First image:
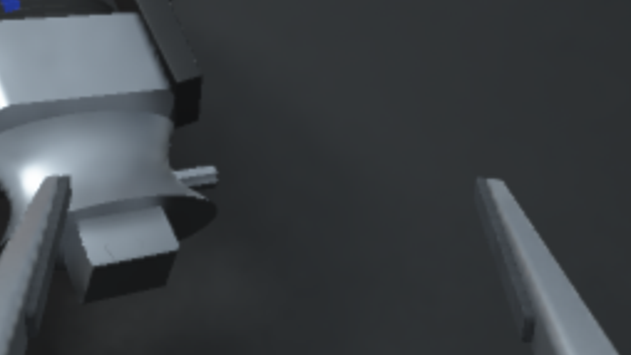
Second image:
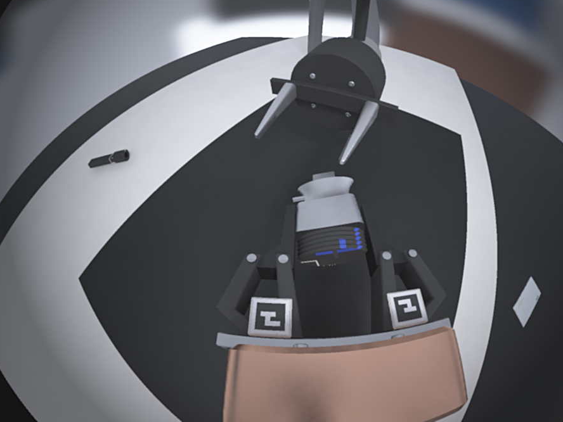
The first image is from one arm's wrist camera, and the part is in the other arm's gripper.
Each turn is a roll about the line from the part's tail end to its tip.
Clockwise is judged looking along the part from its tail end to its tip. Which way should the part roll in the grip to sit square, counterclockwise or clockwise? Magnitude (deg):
Clockwise, 15°
